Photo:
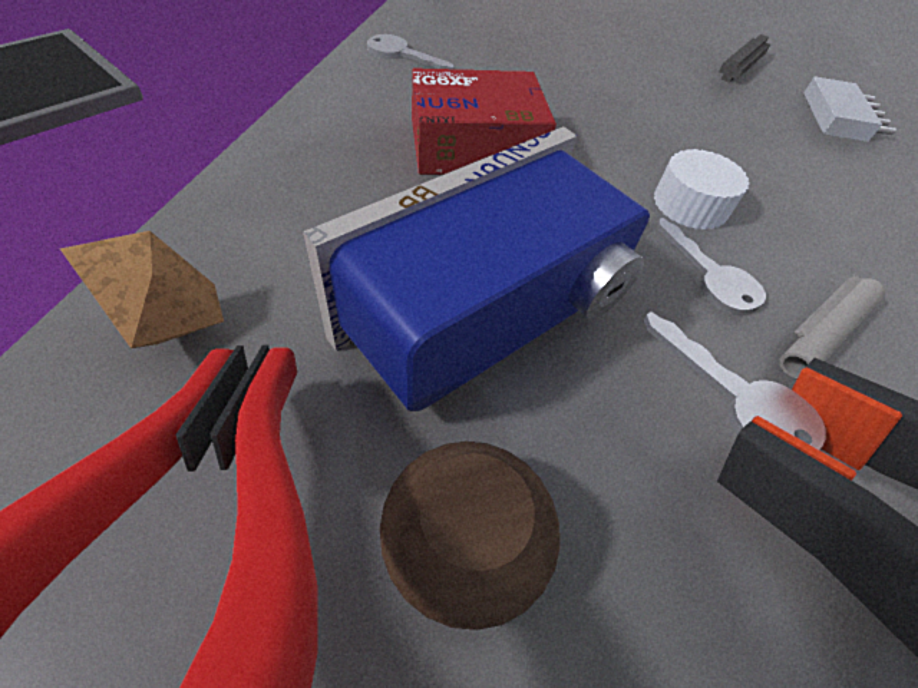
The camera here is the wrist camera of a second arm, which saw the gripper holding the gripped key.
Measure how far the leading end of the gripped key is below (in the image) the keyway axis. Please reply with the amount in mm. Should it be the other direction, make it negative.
0.0

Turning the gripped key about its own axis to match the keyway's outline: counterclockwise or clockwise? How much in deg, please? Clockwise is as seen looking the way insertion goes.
Hard to tell from this view: somewhere between 13° clockwise and 16° counterclockwise. I'd look again from closer, or from another side.

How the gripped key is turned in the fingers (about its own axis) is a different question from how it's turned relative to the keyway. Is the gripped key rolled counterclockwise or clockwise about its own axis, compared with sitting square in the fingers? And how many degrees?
Can't tell exactly from this view: somewhere between 7° clockwise and 22° counterclockwise. I'd look again from closer, or from another side.

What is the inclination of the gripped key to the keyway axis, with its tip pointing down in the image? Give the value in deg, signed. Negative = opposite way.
0

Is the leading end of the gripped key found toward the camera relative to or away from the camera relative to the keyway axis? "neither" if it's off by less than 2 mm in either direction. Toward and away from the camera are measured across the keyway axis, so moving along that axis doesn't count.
neither

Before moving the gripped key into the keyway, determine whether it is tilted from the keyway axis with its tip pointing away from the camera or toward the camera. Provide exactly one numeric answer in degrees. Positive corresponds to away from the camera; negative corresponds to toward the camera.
0
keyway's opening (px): (615, 289)
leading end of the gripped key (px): (647, 315)
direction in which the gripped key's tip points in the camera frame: [-0.62, -0.66, 0.42]
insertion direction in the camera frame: [-0.62, -0.66, 0.42]
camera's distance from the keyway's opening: 14.6 cm

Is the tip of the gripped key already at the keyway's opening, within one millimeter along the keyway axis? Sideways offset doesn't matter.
no
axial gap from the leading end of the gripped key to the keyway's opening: 11.4 mm
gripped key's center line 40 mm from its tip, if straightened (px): (780, 424)
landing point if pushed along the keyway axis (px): (615, 289)
